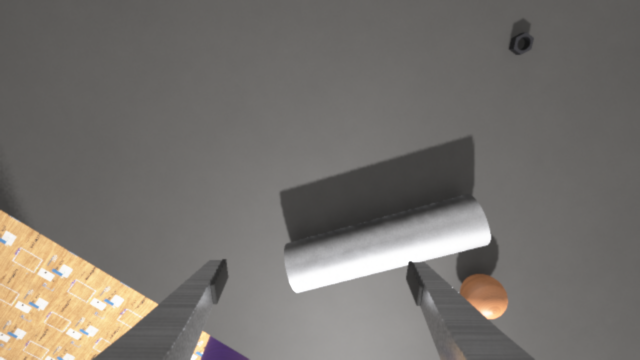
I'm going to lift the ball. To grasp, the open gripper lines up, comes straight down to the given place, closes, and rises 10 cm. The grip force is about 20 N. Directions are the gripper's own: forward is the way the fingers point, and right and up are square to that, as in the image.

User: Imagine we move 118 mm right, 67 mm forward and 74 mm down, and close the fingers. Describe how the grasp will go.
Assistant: It's held firmly, and lifts cleanly.

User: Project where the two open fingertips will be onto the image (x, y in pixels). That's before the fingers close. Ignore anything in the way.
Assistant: (433, 295) and (535, 296)

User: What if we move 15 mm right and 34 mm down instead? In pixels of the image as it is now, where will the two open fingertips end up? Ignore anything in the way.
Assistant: (270, 331) and (432, 332)

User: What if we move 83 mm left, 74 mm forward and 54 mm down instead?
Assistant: (146, 262) and (250, 263)

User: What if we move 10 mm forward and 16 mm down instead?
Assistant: (237, 282) and (397, 284)

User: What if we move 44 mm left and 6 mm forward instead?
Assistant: (126, 257) and (297, 258)

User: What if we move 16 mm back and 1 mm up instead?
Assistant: (214, 293) and (419, 295)

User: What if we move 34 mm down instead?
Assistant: (235, 330) and (397, 331)

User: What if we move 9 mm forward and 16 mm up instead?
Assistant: (230, 222) and (405, 224)
